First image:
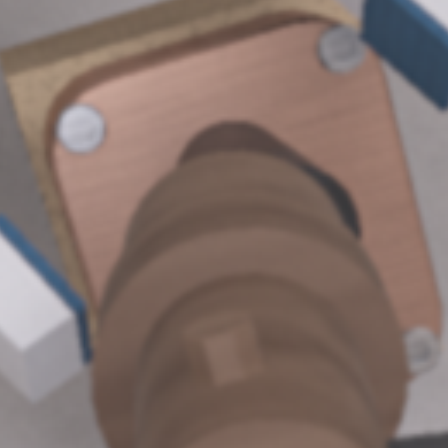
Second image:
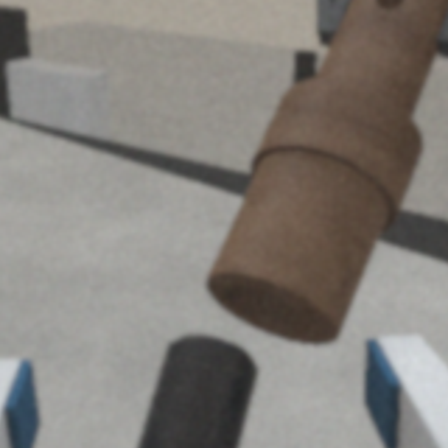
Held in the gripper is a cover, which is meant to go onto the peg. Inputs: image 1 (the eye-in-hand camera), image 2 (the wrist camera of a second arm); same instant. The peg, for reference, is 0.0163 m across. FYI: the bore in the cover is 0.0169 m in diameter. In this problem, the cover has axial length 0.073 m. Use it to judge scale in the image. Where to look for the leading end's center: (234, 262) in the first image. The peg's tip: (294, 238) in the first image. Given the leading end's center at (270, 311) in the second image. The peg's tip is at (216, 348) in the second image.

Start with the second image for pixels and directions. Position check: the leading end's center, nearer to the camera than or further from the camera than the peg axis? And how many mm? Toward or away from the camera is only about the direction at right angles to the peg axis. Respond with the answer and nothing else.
3.4 mm nearer
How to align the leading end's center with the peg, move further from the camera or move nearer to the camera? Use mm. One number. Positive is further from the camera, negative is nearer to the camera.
+3.4
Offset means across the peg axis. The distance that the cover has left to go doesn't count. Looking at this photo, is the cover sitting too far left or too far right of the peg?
It's sitting too far right.
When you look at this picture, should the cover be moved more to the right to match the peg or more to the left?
left
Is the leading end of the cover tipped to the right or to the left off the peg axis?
left
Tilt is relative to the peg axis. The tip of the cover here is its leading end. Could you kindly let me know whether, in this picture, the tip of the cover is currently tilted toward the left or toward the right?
The tip is tilted toward the left.
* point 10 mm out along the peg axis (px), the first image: (312, 255)
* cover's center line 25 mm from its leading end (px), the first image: (243, 333)
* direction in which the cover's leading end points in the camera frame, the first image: [0.00, -0.35, 0.94]
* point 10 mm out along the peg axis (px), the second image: (230, 295)
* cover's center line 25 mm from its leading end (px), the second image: (322, 191)
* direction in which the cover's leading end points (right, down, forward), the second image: [-0.40, 0.86, -0.31]
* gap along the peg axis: 7.8 mm
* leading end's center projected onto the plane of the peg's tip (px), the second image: (259, 353)
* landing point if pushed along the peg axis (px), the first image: (223, 248)
